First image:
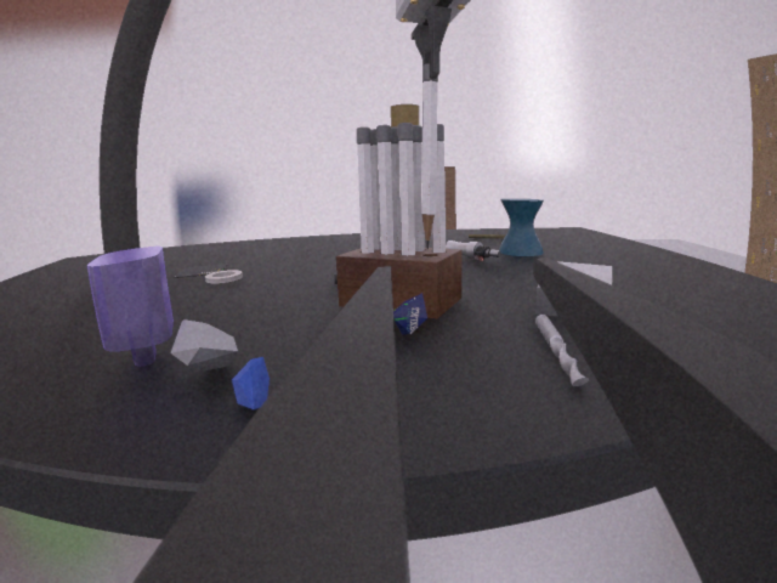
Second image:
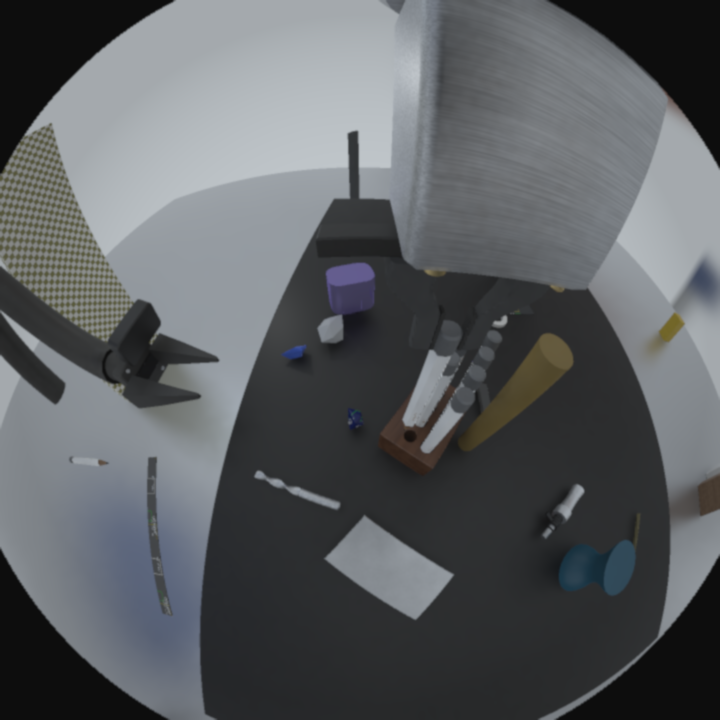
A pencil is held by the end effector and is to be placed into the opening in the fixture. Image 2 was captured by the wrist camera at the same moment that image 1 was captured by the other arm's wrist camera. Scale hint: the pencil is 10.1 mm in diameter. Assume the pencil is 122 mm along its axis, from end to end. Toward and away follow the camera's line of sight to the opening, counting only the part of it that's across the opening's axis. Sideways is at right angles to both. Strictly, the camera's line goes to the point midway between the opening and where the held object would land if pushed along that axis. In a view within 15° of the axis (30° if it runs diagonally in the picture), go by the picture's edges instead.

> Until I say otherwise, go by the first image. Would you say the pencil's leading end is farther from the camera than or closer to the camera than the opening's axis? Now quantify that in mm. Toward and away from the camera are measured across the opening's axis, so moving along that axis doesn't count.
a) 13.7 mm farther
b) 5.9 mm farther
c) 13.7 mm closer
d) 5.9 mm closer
d
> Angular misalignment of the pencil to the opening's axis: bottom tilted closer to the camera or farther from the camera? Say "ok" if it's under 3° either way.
ok
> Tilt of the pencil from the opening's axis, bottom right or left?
left
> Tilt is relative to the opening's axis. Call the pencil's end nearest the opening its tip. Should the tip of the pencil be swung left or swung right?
It should be swung right.
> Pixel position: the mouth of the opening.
(430, 255)
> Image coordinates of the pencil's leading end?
(427, 249)
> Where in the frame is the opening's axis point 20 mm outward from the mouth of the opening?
(429, 225)
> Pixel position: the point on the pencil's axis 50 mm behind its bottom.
(429, 172)
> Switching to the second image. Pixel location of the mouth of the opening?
(410, 435)
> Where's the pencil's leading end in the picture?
(404, 430)
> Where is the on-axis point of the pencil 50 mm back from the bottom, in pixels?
(416, 405)
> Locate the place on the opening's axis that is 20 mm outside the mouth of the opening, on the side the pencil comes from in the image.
(414, 427)
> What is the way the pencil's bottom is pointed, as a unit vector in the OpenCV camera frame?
[0.01, 0.54, 0.84]
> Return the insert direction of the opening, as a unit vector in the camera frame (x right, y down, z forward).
[0.01, 0.57, 0.82]
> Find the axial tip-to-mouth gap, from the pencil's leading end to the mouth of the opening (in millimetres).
5.0 mm
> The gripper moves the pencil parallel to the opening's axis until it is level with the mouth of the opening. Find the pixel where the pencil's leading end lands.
(403, 432)
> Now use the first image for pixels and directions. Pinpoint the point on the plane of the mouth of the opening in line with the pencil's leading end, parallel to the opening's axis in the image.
(427, 256)
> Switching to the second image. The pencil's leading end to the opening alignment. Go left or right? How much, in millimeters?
right, 6.2 mm
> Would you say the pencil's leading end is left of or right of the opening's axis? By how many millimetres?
left, 6.2 mm
